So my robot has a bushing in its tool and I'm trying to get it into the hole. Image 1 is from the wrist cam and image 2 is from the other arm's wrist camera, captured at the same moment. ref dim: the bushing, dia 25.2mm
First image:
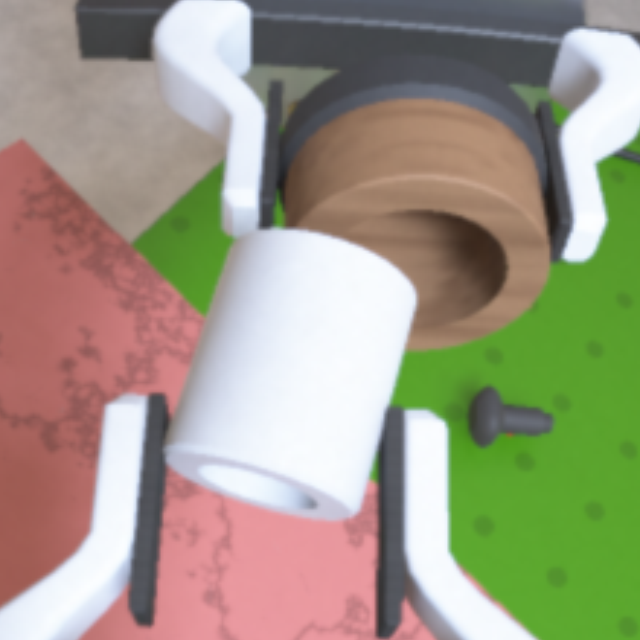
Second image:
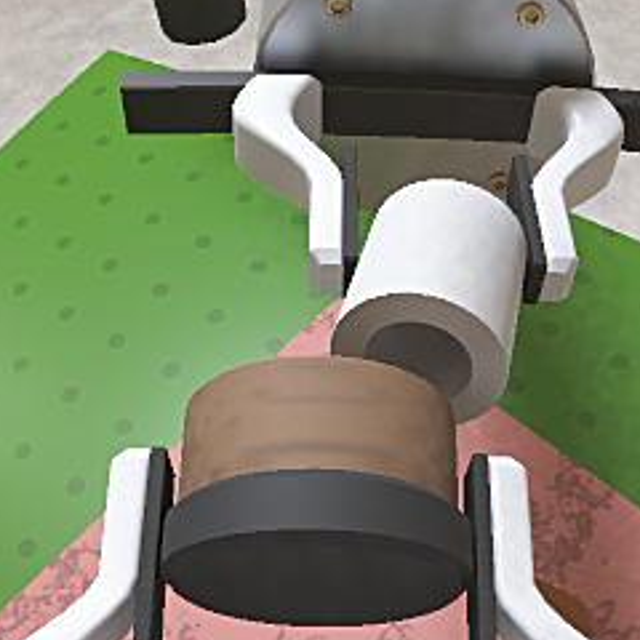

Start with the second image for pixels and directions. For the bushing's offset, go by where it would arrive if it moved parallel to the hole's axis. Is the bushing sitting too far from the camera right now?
No
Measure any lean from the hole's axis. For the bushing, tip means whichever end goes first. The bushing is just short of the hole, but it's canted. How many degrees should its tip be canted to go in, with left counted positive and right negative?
-13°
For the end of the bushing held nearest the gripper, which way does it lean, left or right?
right
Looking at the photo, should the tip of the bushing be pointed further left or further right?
It should be pointed further right.
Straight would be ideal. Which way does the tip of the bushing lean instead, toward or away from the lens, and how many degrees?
Toward the lens, 17°
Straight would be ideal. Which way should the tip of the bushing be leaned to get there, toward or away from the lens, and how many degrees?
Away from the lens, 17°
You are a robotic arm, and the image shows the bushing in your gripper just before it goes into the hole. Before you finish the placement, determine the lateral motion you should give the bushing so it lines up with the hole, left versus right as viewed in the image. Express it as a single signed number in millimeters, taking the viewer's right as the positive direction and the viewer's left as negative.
-14 mm
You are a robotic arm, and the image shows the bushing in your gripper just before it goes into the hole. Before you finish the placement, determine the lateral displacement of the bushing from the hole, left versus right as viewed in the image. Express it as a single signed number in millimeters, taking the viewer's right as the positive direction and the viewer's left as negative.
+14 mm
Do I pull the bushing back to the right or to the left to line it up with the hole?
left
